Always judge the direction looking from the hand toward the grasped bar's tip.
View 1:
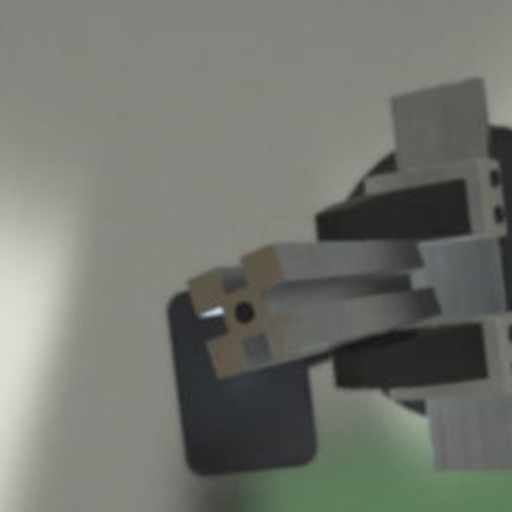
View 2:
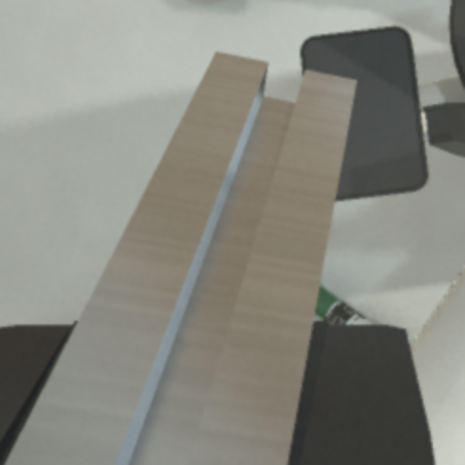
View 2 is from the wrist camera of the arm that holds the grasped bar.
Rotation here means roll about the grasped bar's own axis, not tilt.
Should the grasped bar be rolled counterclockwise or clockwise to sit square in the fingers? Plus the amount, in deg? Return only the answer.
Counterclockwise, 14°
